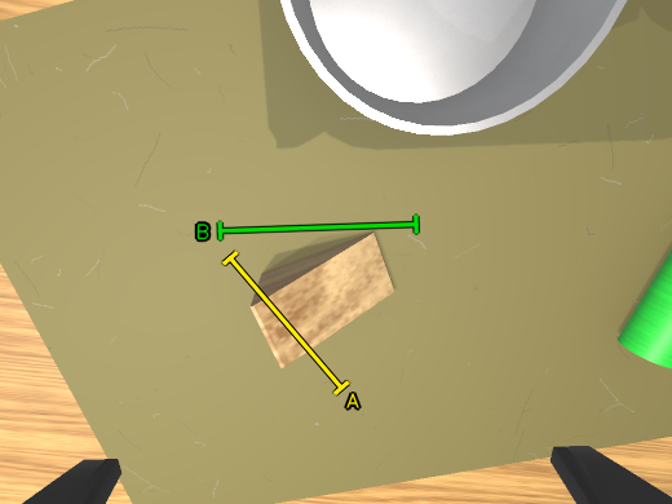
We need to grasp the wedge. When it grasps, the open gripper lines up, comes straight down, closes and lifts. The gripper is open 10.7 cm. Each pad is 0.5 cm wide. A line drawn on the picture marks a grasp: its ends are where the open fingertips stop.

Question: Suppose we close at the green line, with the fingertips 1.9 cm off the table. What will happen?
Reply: The fingers miss it, and close on air.
